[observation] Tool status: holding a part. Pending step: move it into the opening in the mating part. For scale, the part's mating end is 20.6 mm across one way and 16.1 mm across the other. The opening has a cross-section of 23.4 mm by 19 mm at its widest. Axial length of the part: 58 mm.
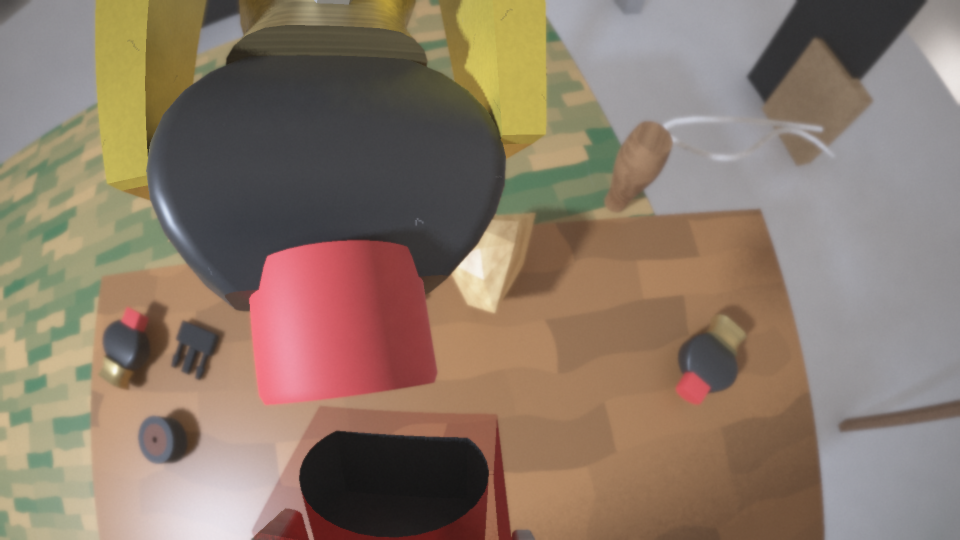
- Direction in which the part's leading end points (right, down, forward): [0.17, 0.96, -0.22]
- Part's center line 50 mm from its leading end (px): (325, 44)
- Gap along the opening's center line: 10 mm
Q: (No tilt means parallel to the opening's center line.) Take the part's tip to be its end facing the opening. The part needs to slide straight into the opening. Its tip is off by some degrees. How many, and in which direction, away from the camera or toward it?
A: 28.4 degrees, toward the camera.
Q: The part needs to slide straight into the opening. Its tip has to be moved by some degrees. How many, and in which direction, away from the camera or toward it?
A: 28.4 degrees, away from the camera.
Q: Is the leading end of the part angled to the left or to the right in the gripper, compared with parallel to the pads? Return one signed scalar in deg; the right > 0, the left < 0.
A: -1.9
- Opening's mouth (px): (393, 468)
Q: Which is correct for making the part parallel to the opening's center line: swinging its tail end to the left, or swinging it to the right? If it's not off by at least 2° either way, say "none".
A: Right
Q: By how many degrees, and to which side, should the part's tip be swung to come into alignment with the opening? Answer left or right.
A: 4.4 degrees, left
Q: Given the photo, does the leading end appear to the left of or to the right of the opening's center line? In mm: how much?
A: Left, 4 mm
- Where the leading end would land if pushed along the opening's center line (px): (358, 466)
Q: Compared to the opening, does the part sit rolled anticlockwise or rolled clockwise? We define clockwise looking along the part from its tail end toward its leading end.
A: Anticlockwise
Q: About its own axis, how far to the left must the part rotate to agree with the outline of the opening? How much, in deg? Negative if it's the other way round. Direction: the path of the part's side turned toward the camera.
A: +22.6
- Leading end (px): (350, 394)
